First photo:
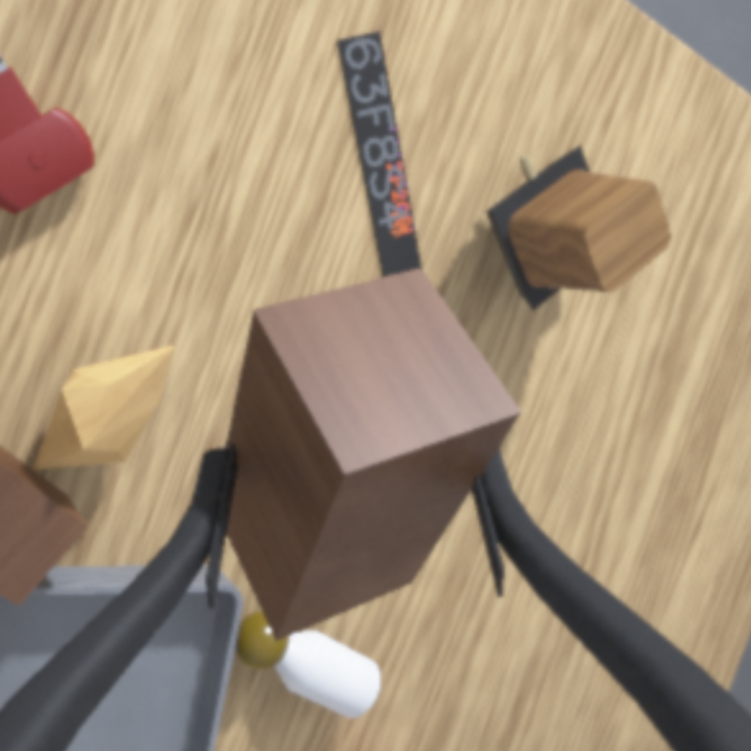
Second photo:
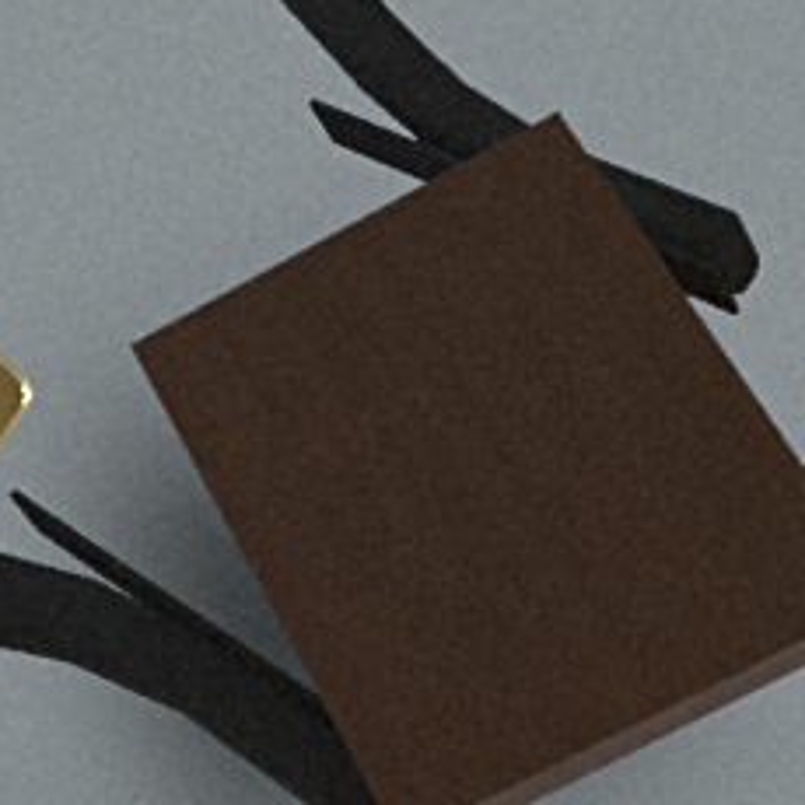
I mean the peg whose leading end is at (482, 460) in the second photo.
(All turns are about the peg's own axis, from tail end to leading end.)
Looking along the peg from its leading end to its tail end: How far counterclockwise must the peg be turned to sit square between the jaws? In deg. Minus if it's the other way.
26
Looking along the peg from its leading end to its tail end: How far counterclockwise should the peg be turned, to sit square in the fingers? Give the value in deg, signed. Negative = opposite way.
26
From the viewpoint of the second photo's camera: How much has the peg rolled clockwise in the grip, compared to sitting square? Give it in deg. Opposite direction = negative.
26
